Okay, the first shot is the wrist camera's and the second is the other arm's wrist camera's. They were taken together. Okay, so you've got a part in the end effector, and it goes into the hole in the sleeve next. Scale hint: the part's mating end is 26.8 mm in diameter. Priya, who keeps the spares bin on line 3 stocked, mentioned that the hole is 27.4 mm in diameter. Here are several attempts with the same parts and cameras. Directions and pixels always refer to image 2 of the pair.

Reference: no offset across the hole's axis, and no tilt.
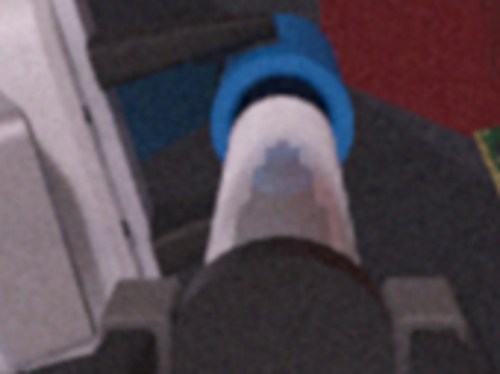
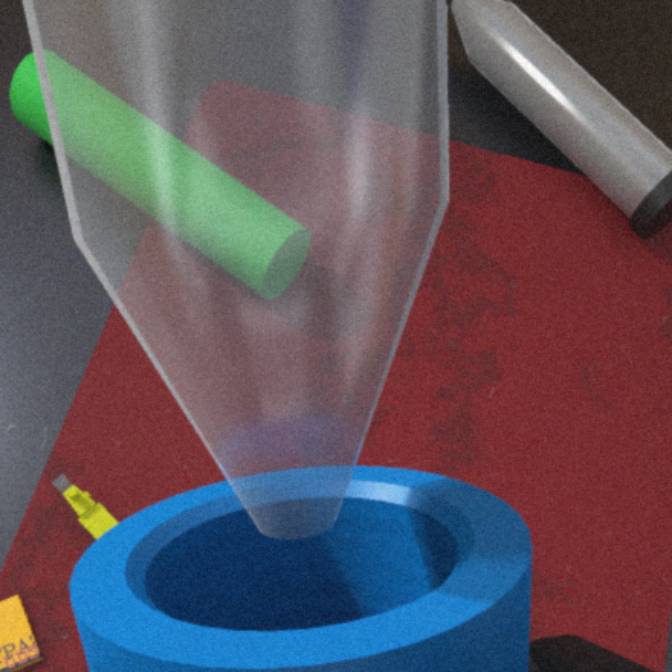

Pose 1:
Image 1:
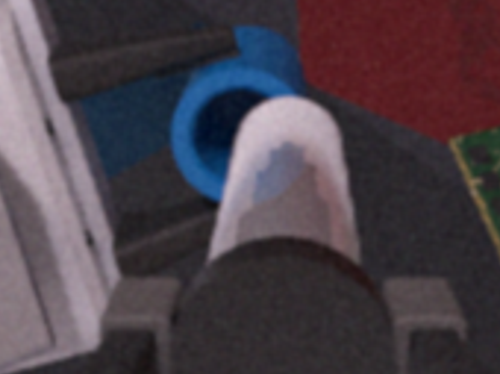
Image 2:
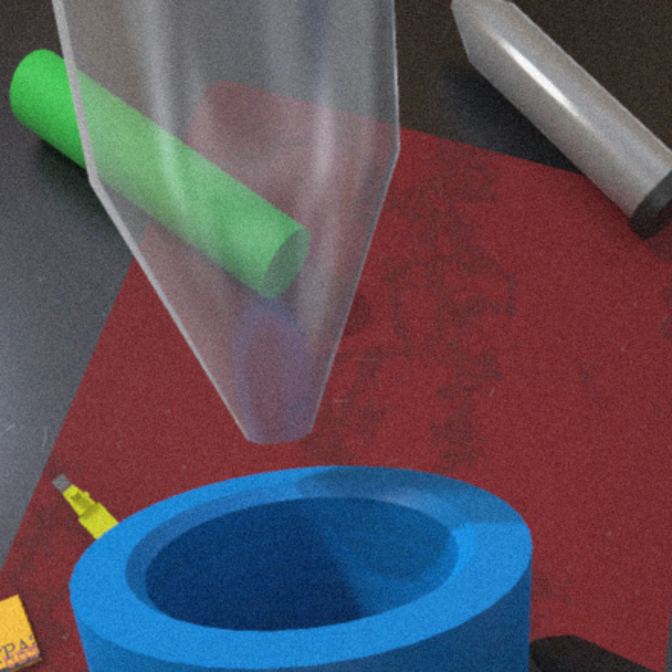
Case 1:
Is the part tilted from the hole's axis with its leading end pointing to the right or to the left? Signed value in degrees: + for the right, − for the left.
0
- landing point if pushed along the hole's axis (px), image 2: (285, 486)

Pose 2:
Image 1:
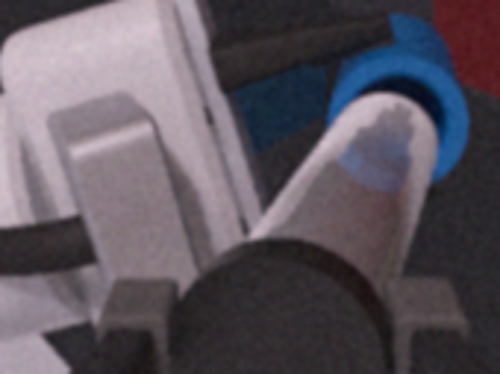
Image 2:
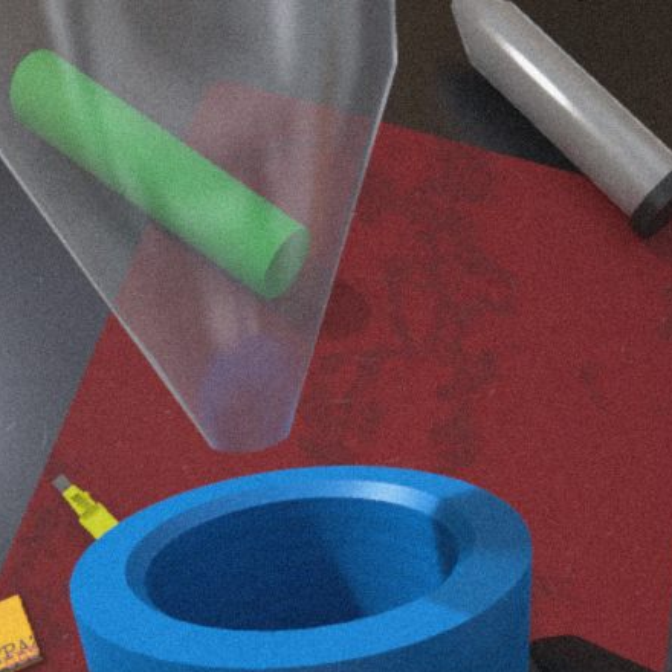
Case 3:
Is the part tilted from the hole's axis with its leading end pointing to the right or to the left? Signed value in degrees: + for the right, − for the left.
2
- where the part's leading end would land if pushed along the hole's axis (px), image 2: (263, 543)

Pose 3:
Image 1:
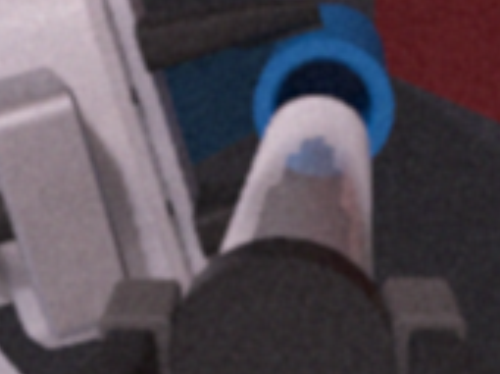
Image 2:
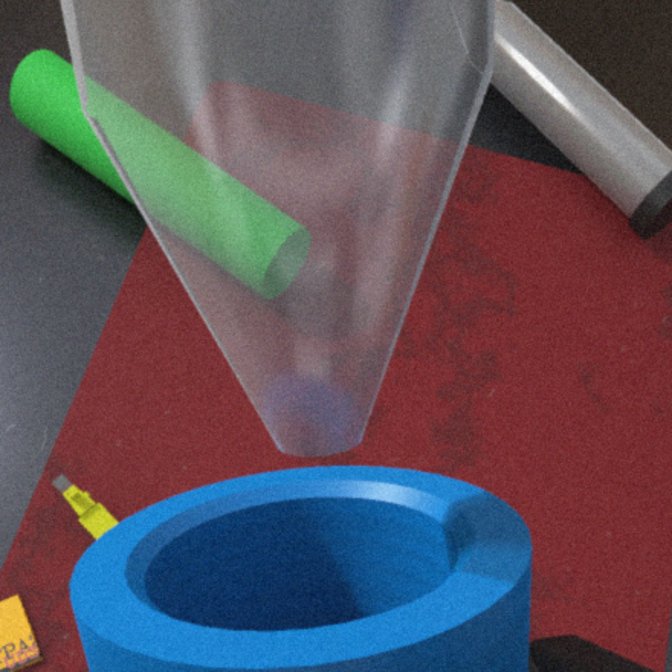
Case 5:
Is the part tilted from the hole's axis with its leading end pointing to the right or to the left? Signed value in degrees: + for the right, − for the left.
0
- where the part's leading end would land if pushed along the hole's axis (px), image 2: (329, 543)

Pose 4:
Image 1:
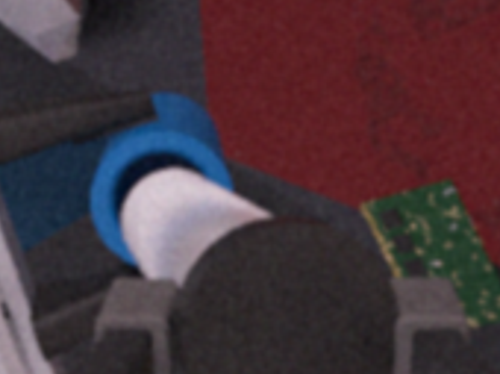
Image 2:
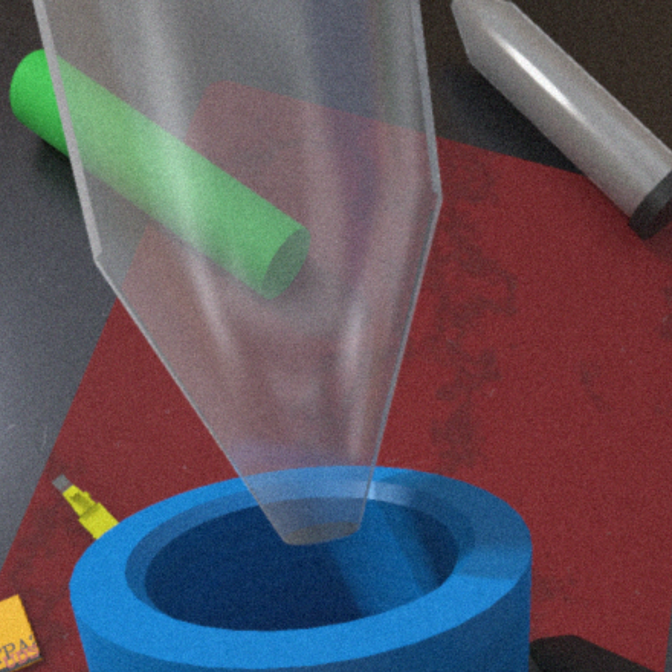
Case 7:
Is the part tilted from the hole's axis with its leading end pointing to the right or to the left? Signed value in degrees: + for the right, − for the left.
4
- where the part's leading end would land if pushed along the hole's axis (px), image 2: (322, 540)
